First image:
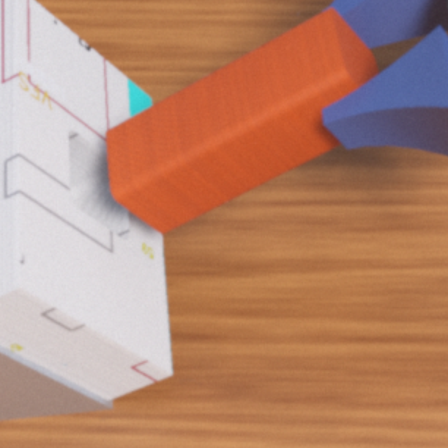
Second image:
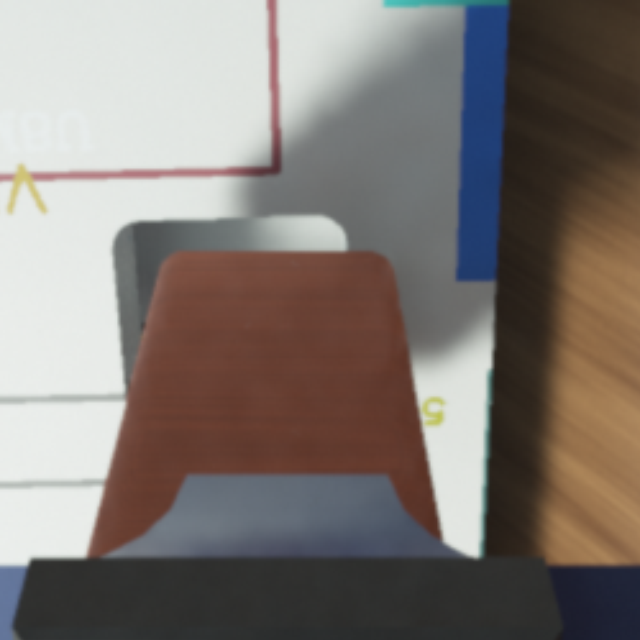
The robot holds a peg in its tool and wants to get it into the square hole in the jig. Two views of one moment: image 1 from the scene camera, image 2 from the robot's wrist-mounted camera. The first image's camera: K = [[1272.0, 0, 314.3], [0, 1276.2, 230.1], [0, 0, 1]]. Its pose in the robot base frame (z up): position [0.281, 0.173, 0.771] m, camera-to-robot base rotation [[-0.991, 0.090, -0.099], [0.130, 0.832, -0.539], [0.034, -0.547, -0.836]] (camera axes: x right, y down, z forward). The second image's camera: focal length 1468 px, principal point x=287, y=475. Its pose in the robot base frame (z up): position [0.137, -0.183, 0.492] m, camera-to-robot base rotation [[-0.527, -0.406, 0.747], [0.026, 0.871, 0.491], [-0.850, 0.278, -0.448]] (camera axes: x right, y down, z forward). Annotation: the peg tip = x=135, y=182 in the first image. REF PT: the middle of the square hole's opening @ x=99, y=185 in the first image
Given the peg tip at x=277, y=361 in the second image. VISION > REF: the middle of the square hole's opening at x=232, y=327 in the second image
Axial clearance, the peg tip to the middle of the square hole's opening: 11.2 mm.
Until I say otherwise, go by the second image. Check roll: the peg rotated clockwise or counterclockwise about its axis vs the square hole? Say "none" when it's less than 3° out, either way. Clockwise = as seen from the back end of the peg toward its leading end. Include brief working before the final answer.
Across its leading end, its midline runs from x=162, y=360 to x=392, y=361
Matched to the square hole, that would run from x=162, y=363 to x=392, y=358
So it's rolled about 1° clockwise
Answer: none
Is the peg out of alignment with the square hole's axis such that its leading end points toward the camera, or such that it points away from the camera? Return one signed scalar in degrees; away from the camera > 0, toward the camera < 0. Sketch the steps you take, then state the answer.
If it were straight, the peg would be seen about 25° from end-on
It's seen about 22° from end-on
Its back end leans 25 - 22 = 3° toward the camera, so its leading end points away from the camera
Answer: 3
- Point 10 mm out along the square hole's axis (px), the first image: x=121, y=174
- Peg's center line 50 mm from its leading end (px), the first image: x=251, y=121
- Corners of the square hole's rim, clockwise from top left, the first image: x=68, y=125, x=125, y=168, x=130, y=243, x=70, y=203
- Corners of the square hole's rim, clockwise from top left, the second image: x=108, y=220, x=346, y=215, x=348, y=426, x=127, y=431
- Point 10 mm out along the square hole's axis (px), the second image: x=230, y=356
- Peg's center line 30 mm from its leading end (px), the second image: x=274, y=454
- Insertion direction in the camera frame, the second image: [0.00, -0.49, 0.87]
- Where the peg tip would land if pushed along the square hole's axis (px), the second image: x=278, y=328
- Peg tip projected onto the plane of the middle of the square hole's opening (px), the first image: x=110, y=194
